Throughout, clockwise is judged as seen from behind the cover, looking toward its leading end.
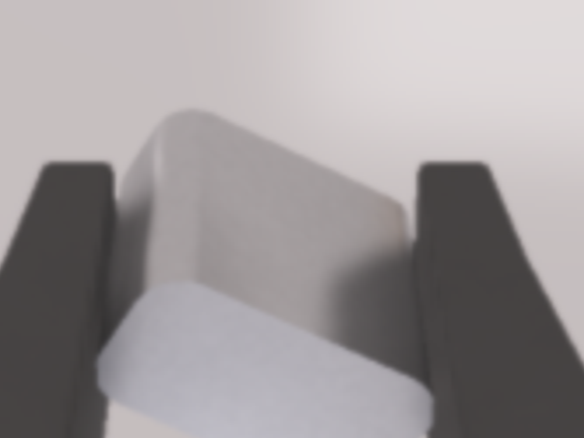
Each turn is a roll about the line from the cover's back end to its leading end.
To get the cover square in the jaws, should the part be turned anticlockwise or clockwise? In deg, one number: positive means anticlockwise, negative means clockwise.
30
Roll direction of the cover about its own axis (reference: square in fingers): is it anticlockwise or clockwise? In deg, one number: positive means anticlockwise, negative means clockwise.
-30
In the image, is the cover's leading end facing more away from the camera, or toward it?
Away
